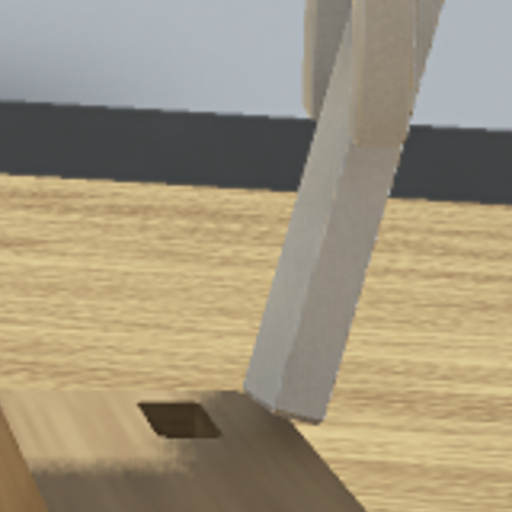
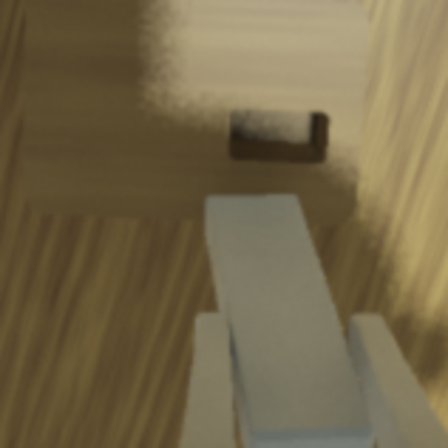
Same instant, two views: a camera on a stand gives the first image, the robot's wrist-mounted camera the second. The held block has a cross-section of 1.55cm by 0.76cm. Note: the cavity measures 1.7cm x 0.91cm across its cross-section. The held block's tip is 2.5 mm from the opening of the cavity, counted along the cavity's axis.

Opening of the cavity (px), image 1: (179, 419)
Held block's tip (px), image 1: (280, 410)
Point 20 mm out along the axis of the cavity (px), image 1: (186, 276)
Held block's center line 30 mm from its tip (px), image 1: (341, 198)
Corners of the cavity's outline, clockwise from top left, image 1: (135, 401), (198, 401), (225, 437), (158, 437)
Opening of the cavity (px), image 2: (278, 136)
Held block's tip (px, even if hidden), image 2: (250, 212)
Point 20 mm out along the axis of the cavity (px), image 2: (286, 157)
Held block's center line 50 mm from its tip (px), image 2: (293, 383)
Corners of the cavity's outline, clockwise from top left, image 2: (230, 107), (330, 112), (327, 164), (227, 160)
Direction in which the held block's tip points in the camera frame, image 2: [-0.08, -0.45, 0.89]
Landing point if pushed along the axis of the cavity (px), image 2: (250, 209)
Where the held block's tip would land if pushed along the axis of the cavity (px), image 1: (279, 428)
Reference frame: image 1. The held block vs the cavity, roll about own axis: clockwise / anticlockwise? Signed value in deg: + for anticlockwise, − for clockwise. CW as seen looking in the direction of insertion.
+2
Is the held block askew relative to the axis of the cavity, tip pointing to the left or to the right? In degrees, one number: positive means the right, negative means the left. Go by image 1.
-13
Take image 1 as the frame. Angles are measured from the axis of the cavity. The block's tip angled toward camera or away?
toward
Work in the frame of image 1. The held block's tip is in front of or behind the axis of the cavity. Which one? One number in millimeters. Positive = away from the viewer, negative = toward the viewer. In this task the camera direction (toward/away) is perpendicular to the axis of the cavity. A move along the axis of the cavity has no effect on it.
-1.1
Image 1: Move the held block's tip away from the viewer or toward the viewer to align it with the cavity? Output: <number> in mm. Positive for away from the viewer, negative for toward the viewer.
+1.1
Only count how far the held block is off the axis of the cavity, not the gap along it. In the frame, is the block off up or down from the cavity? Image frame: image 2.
down
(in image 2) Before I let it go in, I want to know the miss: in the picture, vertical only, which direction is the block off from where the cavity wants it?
Down
